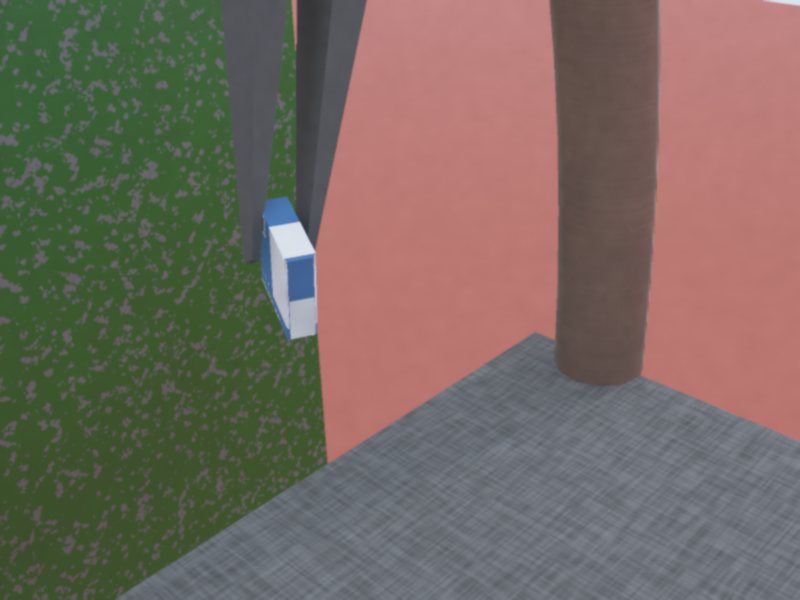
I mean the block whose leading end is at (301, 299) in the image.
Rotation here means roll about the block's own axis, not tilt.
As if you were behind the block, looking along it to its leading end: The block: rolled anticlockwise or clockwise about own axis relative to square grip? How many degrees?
22.1° clockwise
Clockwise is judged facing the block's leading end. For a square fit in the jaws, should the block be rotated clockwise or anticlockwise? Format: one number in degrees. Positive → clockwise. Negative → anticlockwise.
22.1
